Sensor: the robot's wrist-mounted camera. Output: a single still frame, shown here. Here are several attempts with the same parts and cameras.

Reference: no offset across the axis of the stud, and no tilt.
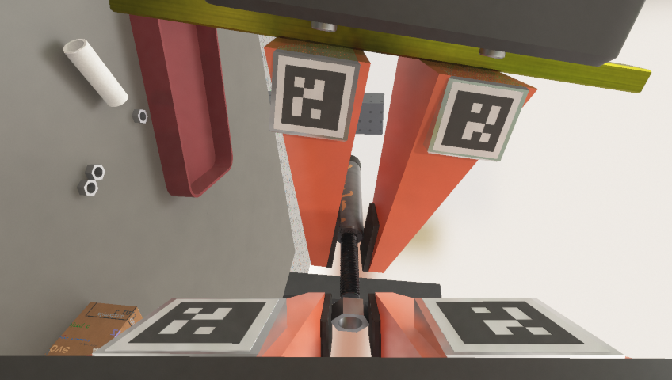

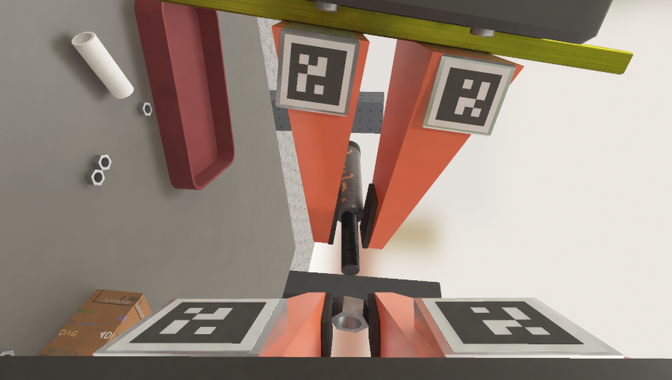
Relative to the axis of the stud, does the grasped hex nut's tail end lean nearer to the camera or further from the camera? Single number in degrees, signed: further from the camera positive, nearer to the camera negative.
-1.2
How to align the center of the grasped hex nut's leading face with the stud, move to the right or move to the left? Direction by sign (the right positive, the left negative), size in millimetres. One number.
0.0
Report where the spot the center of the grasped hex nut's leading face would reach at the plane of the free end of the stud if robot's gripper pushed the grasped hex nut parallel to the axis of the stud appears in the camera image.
(350, 273)
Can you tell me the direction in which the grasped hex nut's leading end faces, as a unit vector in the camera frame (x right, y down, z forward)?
[0.13, -0.64, 0.76]

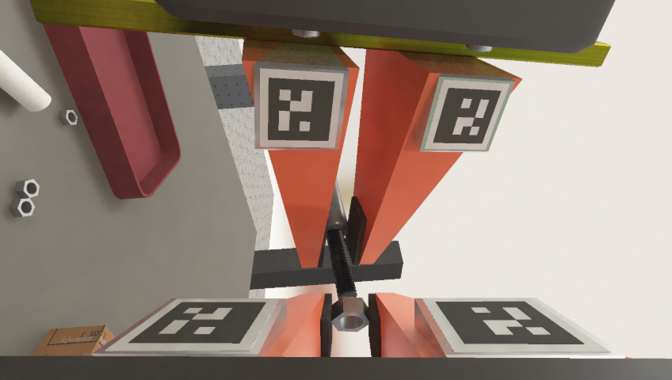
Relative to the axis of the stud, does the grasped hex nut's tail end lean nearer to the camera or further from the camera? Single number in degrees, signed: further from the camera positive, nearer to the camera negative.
-8.3
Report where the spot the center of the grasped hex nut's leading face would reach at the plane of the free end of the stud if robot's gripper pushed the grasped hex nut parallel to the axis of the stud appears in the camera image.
(347, 297)
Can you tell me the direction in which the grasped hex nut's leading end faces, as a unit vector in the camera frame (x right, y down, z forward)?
[-0.03, -0.62, 0.78]

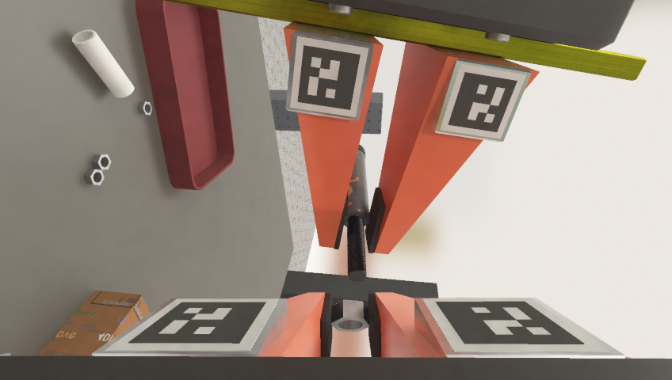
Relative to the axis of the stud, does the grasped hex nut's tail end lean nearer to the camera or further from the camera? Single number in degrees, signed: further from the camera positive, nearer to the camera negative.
5.8
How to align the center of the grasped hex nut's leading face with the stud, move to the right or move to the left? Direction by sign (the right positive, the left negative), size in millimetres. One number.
2.3
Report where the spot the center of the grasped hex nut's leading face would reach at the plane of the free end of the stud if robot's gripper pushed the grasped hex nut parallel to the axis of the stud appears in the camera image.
(349, 278)
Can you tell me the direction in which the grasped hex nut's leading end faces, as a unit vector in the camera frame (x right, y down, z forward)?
[0.02, -0.73, 0.69]

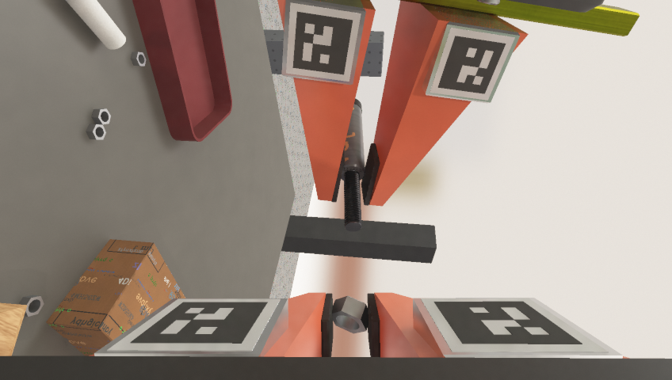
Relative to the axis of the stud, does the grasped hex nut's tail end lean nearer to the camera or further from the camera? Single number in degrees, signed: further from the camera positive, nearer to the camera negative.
-8.6
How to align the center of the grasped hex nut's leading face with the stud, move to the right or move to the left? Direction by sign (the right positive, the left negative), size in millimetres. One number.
0.5
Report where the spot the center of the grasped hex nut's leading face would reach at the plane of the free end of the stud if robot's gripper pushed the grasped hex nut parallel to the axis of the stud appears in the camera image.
(351, 229)
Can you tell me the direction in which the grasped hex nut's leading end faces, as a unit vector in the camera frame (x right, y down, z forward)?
[0.36, -0.63, 0.69]

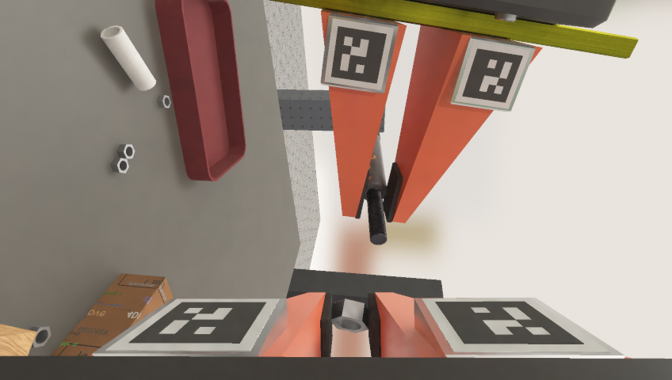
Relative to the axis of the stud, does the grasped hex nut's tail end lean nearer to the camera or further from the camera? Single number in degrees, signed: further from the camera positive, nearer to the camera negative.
5.5
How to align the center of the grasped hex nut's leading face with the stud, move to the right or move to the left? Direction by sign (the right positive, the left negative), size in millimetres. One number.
9.4
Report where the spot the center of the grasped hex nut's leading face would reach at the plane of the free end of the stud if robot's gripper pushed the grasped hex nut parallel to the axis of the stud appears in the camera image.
(350, 240)
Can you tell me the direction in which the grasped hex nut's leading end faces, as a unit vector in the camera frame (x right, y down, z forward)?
[0.19, -0.72, 0.67]

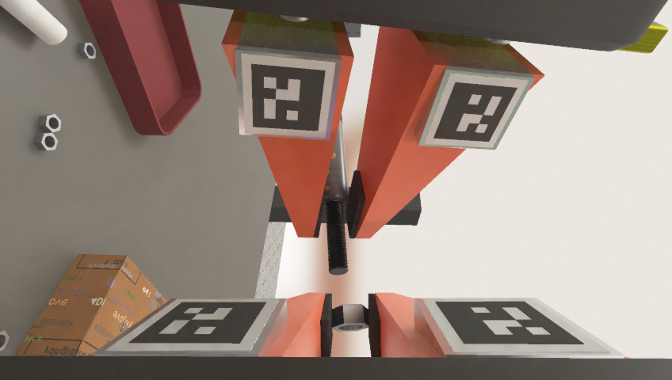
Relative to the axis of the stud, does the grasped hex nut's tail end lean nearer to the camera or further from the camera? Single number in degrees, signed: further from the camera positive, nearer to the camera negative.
0.0
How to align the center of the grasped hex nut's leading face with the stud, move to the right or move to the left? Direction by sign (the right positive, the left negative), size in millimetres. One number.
-2.4
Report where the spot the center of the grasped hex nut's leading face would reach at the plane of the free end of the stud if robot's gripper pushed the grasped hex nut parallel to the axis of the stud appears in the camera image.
(346, 273)
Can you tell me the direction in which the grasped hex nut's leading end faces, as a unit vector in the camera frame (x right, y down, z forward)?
[-0.06, -0.83, 0.56]

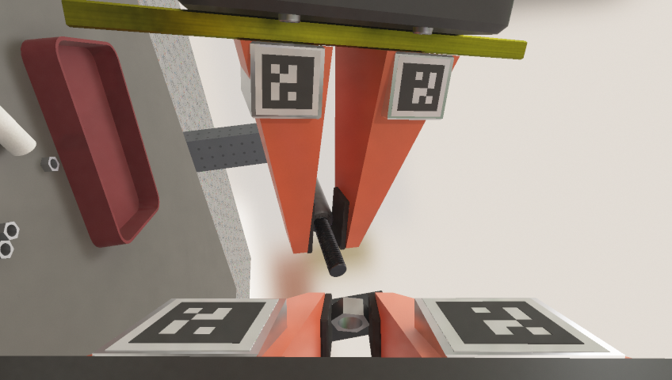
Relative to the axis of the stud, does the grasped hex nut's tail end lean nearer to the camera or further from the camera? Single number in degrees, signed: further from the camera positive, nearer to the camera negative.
0.6
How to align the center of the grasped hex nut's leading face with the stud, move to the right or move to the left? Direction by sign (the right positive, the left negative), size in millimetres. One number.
0.2
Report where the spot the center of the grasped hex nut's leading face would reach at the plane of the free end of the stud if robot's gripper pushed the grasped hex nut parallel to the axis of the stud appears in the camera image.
(337, 271)
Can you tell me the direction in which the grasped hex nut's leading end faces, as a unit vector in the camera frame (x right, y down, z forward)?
[0.02, -0.65, 0.76]
